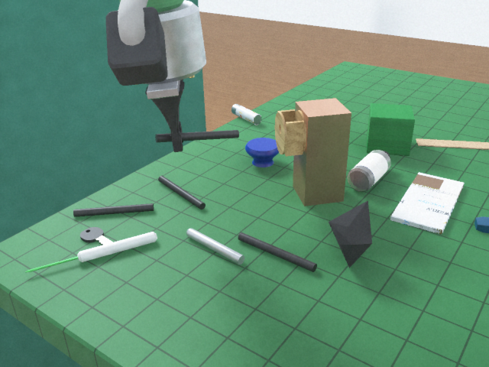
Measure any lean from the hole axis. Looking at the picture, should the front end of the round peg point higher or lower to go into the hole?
higher
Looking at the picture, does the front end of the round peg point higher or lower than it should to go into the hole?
lower
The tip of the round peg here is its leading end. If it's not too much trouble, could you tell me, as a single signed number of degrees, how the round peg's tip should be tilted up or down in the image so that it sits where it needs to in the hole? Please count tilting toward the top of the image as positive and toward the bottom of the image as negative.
+2°
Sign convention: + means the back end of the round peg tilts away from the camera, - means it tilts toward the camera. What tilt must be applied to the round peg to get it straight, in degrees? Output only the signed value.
+13
